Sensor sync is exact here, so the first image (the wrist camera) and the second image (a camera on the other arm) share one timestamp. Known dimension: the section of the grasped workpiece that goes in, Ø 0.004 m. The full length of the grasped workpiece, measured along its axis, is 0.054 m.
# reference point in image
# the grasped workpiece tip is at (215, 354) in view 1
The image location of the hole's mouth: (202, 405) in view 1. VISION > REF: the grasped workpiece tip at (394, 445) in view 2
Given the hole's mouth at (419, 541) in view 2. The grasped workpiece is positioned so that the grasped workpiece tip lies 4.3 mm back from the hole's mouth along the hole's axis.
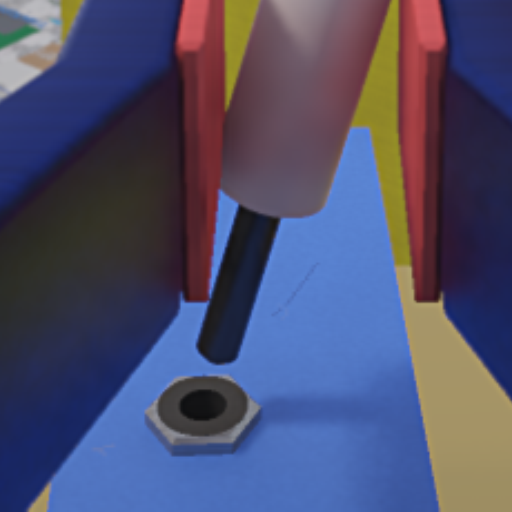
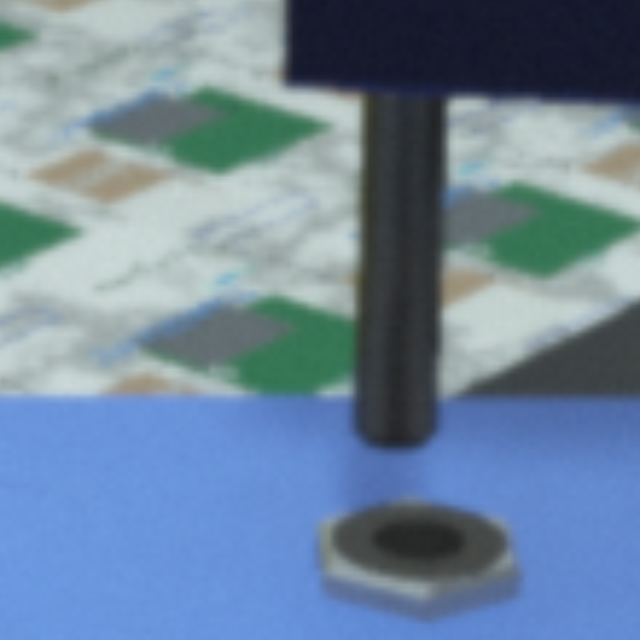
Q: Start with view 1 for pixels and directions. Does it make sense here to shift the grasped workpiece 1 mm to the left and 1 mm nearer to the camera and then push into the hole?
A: No. Tilt the grasped workpiece's rear end 15.8 degrees to the left, pivoting on its tip. Then make that move, and slide it straight in.
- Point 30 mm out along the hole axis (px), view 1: (196, 102)
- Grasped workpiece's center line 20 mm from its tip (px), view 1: (275, 162)
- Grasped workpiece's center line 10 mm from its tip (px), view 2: (401, 229)
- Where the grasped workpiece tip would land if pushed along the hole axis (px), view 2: (389, 529)
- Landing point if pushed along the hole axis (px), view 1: (216, 395)
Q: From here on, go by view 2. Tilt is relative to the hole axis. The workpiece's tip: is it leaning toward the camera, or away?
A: toward
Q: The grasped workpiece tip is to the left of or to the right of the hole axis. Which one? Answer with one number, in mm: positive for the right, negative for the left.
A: -1
